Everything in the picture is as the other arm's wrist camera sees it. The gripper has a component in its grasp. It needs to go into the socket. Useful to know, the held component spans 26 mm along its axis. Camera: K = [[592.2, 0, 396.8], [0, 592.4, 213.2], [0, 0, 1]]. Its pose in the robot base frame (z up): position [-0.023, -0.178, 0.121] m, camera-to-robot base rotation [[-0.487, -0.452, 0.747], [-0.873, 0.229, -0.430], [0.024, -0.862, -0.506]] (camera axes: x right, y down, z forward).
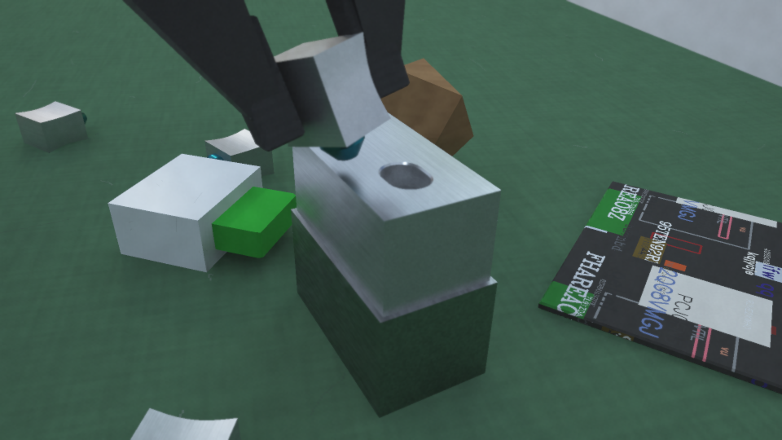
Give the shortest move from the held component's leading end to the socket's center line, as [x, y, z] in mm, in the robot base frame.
[-9.3, -10.8, 0.0]

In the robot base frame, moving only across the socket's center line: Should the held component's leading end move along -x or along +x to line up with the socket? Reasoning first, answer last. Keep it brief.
Move right ≈ 13.9 mm, along [-0.46, -0.89, 0.00]
Move farther from the camera ≈ -3.2 mm, along [0.89, -0.46, 0.00]
x: 13.9 × -0.46 + -3.2 × 0.89 = -9.2 mm
Answer: -x

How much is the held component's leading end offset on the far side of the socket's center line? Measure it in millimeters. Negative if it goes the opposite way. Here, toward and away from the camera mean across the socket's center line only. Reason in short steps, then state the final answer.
Leading end at (347,156), socket at (405,175)
Gap along the axis ≈ 3.2 mm
Pushed straight in, it lands at (347,168)
Its miss has a component of 6.0 px farther from the camera
Scale that way ≈ 1.86 px/mm
Offset = 6.0 / 1.86 = 3.2 mm
Answer: 3.2

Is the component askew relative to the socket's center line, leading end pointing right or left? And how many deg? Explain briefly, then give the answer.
Leading end at (347,156)
20 mm back along its center line: (318,77)
If it were straight, that would be at (345,74)
The difference has a component of 28.4 px left
At about 4.48 px/mm, that's 28.4 / 4.48 = 6.3 mm
Its rear end leans asin(6.3 / 20) = 18° that way, so its leading end points right
Answer: 18 deg right

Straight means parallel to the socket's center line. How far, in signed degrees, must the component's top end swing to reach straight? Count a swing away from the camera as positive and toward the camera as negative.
-5°

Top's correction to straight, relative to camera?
5° toward the camera.

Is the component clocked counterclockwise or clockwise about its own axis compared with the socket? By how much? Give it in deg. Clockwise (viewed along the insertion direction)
21 deg counterclockwise

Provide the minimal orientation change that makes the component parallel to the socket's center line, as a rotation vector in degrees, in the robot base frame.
[14, -13, 0]

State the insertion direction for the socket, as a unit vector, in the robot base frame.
[0.00, 0.00, -1.00]

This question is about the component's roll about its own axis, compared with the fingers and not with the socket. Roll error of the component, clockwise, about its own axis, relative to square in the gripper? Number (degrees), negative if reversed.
-22

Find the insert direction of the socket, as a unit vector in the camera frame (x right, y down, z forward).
[-0.02, 0.86, 0.51]

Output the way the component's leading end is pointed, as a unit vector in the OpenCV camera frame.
[0.30, 0.86, 0.42]

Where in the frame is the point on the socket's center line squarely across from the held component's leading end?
(405,163)
